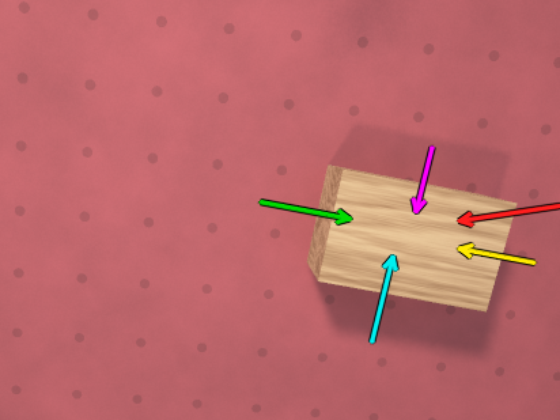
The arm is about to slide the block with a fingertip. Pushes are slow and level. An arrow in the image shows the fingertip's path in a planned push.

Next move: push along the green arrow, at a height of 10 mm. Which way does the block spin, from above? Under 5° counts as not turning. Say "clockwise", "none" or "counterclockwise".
none
